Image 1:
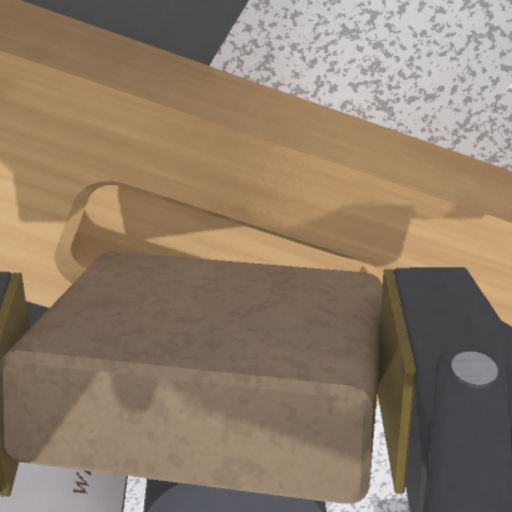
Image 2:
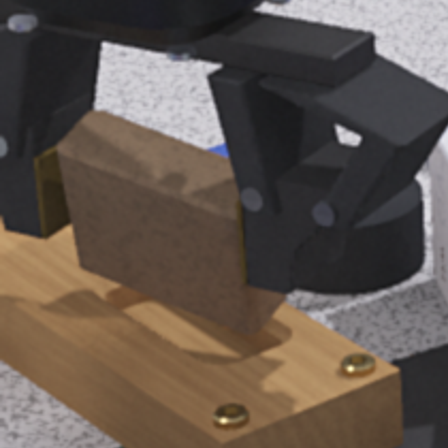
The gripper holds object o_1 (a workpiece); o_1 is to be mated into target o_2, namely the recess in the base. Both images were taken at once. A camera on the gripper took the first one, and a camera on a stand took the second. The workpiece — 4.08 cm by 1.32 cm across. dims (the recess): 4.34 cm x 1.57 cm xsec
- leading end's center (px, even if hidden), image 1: (236, 304)
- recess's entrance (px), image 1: (221, 274)
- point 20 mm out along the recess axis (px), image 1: (217, 376)
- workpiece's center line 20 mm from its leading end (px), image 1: (205, 369)
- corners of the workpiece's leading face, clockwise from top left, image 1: (103, 254), (377, 277), (374, 355), (104, 329)
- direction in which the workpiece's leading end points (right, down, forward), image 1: [0.19, -0.15, 0.97]
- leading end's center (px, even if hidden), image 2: (183, 282)
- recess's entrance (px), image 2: (191, 310)
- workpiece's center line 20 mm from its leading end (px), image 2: (172, 211)
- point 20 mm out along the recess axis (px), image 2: (184, 217)
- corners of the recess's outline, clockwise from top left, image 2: (96, 285), (165, 261), (289, 336), (218, 363)
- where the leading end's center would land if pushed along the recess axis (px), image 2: (185, 305)
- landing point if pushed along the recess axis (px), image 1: (236, 280)

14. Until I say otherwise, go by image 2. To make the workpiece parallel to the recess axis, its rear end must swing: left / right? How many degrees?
3 deg right

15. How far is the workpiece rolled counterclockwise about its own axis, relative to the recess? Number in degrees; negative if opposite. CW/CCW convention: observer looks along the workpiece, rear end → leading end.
22

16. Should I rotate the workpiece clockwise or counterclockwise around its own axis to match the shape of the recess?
clockwise

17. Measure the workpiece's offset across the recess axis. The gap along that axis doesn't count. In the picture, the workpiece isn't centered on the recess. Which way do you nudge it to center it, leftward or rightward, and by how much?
Rightward, 1.1 mm

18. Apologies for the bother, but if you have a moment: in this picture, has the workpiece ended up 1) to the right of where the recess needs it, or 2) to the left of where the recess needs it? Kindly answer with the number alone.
2

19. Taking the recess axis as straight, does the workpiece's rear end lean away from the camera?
no

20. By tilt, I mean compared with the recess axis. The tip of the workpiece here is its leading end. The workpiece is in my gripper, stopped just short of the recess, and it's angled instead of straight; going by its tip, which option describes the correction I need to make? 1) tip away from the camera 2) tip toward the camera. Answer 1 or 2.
2

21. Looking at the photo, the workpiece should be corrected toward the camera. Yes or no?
Yes

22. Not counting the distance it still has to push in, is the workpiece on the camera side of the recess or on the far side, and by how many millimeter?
On the far side, 2.2 mm.

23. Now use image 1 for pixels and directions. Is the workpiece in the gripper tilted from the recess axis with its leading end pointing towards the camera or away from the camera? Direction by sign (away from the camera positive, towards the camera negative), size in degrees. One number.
18

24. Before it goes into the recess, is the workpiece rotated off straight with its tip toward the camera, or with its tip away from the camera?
It's rotated with its tip away from the camera.

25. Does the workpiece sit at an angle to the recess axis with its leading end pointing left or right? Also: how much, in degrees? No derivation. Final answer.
11 deg right

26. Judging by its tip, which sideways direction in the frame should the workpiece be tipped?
Left
